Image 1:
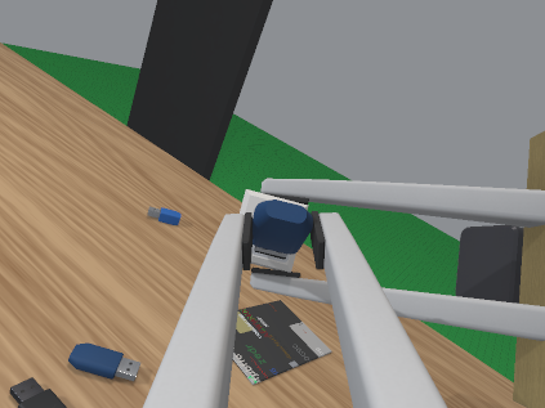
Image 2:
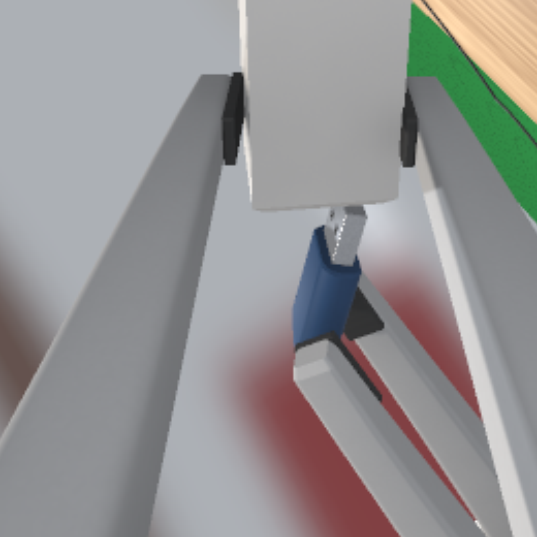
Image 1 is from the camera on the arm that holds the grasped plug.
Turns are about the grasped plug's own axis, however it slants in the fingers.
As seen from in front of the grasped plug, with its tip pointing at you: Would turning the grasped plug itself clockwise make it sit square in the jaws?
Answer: Yes
